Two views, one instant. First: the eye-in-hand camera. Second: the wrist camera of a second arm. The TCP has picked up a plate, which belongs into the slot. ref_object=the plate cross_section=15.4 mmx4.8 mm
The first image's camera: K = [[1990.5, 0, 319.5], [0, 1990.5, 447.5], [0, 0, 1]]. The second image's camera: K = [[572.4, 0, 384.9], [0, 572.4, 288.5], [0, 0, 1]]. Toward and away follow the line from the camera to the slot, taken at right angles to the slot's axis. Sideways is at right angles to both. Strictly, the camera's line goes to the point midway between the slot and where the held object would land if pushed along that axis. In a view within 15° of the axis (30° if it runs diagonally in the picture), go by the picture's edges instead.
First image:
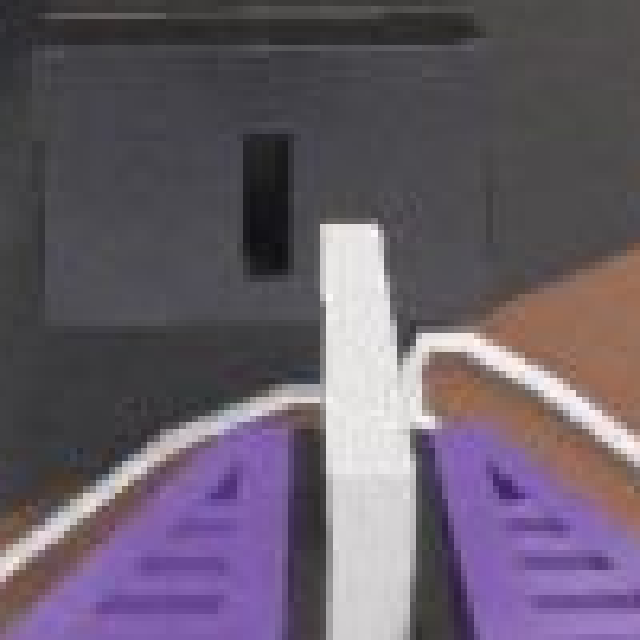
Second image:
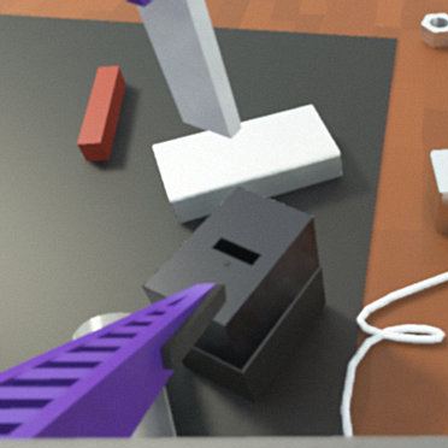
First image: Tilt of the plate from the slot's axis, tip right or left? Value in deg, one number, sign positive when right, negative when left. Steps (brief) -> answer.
Tip at (350, 308)
50 mm back along its center line: (364, 507)
If it were straight, that would be at (416, 507)
The difference has a component of 52.0 px left
At about 15.41 px/mm, that's 52.0 / 15.41 = 3.4 mm
Its tail end leans asin(3.4 / 50) = 4° that way, so its tip points right
=> 4
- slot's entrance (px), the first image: (267, 206)
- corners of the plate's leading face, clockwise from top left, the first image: (323, 222), (377, 222), (377, 392), (323, 392)
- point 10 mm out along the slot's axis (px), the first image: (272, 226)
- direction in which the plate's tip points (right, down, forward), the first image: [0.00, -0.32, 0.95]
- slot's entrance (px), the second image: (236, 251)
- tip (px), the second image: (212, 125)
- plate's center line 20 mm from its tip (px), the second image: (189, 58)
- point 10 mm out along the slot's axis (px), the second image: (230, 230)
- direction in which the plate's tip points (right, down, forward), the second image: [0.02, 0.54, 0.84]
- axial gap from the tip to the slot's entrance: 45.6 mm
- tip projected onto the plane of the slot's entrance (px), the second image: (245, 240)
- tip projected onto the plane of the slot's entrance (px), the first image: (314, 202)
